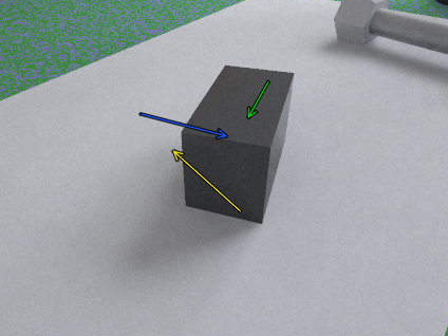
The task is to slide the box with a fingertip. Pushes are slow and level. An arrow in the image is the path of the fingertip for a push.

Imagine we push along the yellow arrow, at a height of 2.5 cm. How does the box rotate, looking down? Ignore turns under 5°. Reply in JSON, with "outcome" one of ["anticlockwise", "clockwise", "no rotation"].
{"outcome": "clockwise"}
